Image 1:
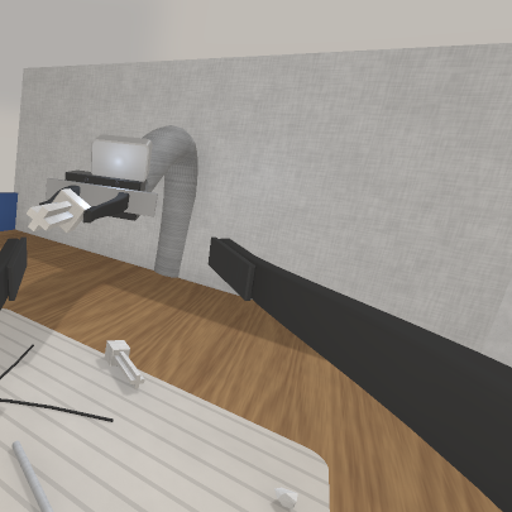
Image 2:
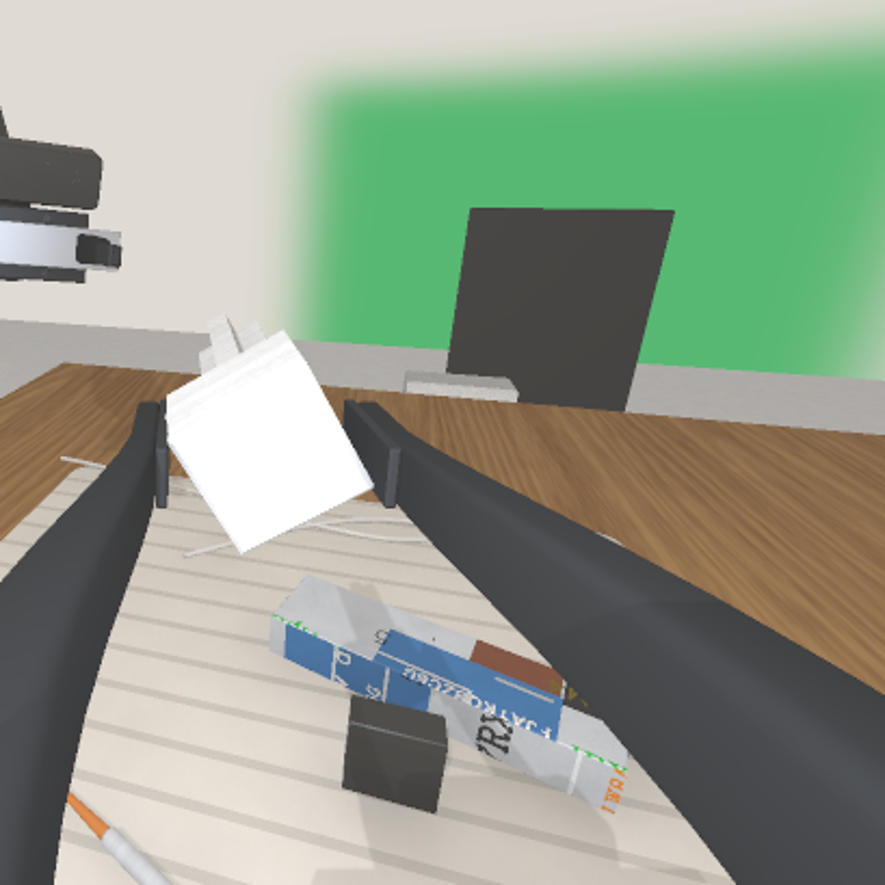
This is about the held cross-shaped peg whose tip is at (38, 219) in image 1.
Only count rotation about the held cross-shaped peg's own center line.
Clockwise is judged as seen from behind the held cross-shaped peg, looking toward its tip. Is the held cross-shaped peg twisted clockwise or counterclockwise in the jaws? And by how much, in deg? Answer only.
31° counterclockwise
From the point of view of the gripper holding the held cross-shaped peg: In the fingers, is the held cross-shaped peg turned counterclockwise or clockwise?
Counterclockwise
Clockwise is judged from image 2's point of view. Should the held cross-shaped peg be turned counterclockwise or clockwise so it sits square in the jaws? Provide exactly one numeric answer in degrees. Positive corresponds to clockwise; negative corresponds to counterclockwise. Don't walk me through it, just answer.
31
